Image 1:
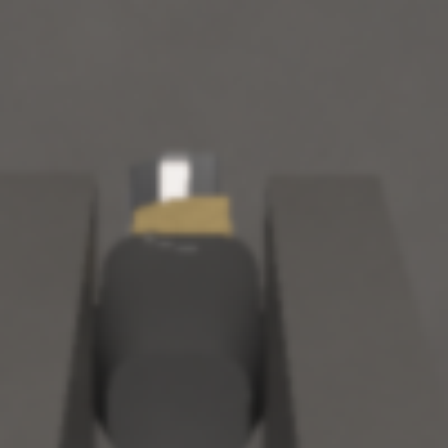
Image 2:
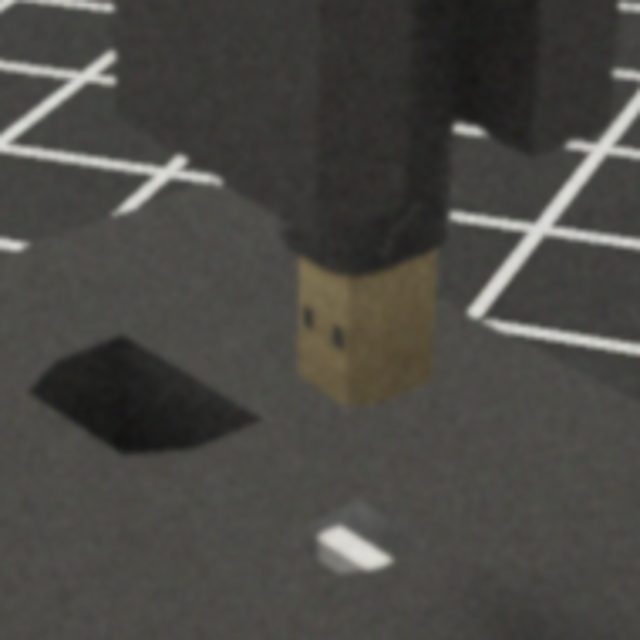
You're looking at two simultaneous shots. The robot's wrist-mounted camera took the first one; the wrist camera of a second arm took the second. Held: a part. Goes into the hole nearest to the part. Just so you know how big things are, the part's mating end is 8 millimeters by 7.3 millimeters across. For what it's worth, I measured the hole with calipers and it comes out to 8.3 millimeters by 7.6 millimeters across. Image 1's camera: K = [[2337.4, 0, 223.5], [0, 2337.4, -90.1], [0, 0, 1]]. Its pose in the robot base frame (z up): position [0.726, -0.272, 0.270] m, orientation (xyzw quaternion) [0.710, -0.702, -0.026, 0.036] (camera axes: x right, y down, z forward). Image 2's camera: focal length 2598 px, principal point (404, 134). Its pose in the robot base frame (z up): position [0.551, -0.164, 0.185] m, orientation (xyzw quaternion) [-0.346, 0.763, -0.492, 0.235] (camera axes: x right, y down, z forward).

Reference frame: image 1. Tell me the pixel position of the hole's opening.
(173, 201)

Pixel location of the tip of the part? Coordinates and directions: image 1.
(180, 245)

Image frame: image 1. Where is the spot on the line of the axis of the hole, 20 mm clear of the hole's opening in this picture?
(171, 257)

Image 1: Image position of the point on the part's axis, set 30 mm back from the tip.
(179, 385)

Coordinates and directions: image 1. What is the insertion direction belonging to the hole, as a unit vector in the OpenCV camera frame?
[-0.01, -0.09, 1.00]

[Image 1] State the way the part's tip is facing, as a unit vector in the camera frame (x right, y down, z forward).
[-0.02, -0.17, 0.99]

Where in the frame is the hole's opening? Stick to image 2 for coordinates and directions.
(354, 539)

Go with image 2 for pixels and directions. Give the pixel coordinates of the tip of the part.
(359, 377)

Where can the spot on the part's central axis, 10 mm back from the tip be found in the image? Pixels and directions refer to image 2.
(363, 261)

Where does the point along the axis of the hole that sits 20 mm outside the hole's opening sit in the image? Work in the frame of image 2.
(347, 309)

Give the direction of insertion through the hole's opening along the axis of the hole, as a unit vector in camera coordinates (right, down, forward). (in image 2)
[0.02, 0.91, 0.40]

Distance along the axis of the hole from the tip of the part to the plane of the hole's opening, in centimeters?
1.42 cm

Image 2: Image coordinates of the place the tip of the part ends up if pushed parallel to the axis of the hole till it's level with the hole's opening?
(364, 538)

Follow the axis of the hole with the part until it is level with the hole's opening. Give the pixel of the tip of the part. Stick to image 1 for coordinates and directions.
(181, 206)

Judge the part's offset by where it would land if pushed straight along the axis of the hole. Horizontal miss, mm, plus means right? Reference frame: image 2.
0.8 mm

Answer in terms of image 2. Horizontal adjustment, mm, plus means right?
-0.8 mm

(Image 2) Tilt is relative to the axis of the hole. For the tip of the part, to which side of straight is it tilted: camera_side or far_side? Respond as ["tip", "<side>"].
["tip", "far_side"]

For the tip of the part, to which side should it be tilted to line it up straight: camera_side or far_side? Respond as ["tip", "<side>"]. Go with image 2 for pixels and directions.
["tip", "camera_side"]

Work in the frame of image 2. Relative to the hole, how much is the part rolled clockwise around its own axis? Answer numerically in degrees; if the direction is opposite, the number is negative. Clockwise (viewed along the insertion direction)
0

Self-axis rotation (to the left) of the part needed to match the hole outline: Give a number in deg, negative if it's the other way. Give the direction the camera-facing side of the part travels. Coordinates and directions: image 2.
0
